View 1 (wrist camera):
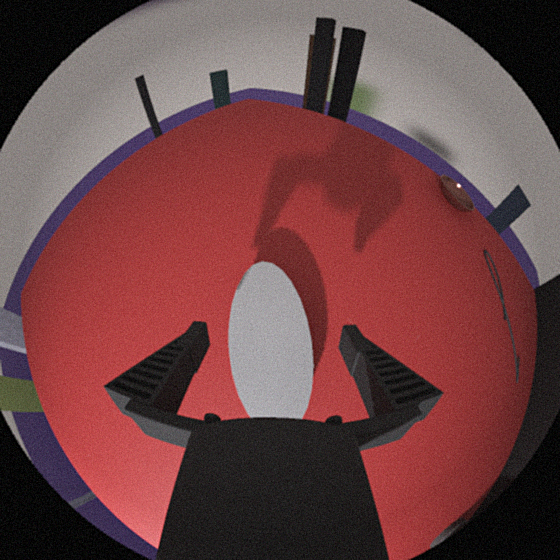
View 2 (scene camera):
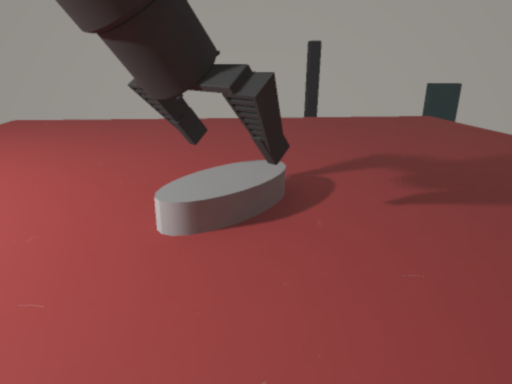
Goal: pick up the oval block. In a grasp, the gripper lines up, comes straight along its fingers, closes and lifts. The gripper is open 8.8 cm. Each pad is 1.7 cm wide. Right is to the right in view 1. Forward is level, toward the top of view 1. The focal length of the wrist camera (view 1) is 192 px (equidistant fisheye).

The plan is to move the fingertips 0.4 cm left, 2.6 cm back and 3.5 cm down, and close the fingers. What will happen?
It's held firmly, and lifts cleanly.

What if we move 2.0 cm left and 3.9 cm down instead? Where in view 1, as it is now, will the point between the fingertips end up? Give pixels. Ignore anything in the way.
(251, 341)

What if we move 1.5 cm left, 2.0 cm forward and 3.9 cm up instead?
(245, 287)

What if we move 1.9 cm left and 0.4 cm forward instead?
(245, 330)

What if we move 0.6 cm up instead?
(274, 336)

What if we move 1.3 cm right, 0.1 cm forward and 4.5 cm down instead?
(289, 340)

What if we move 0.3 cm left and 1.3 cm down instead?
(270, 339)

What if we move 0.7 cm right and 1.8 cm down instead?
(283, 340)

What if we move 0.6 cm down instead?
(274, 338)
